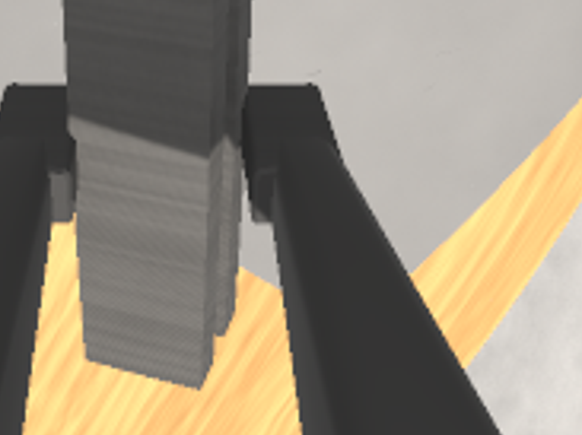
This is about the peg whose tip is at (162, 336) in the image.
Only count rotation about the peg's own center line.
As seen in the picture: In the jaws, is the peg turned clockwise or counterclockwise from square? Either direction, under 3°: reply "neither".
clockwise

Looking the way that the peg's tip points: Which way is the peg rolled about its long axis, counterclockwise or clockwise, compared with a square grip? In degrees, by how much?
clockwise, 20°

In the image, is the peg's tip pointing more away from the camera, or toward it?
away

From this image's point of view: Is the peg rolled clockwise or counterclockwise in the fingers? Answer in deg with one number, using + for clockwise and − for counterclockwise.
20
